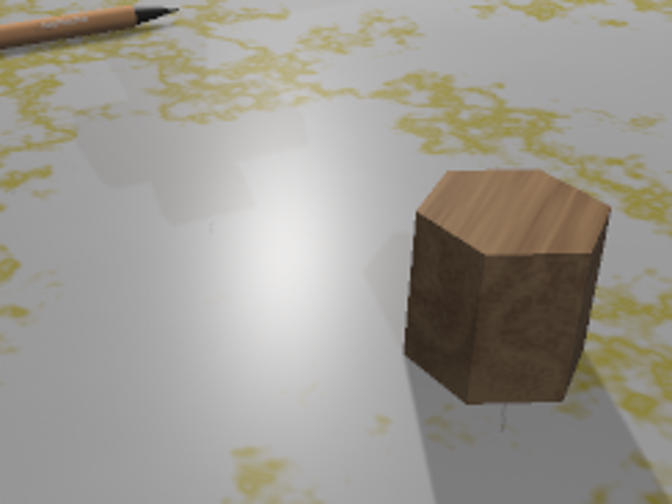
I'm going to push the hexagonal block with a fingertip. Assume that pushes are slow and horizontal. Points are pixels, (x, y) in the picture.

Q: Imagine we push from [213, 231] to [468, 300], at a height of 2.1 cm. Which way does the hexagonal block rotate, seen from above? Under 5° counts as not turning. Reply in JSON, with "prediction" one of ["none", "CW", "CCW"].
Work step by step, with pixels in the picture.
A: In the picture, it goes mostly right.
The center of mass is at [503, 283]. Projected to the push's height, it's at [505, 271].
The push's line passes below the center of mass.
Pushing right, below the center of mass, turns it counterclockwise.
Answer: {"prediction": "CCW"}
